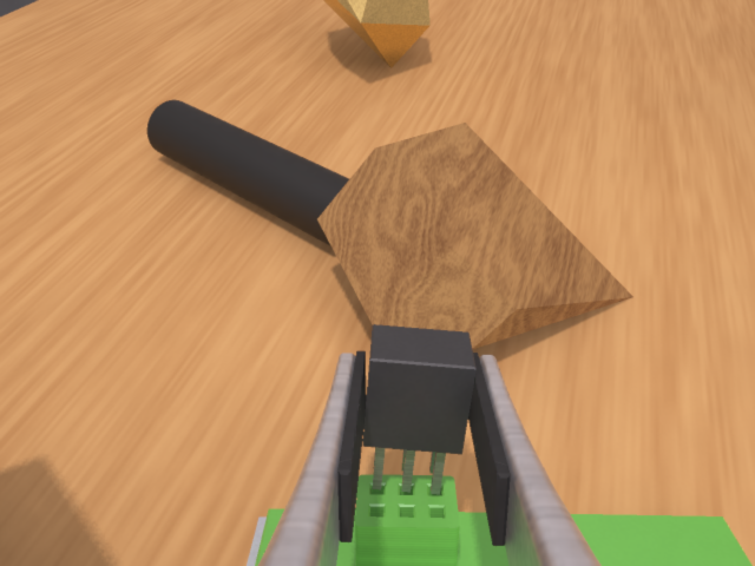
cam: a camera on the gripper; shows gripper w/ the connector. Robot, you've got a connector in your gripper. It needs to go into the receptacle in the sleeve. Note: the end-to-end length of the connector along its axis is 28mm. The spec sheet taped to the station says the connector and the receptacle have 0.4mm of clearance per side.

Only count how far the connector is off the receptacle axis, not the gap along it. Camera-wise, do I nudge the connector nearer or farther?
nearer
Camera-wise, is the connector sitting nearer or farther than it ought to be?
farther
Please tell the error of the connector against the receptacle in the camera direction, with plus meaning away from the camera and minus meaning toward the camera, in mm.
+3.6 mm
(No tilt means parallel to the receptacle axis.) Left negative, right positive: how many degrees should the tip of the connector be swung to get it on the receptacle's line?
4°
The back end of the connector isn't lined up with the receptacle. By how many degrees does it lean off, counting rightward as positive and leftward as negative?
+4°
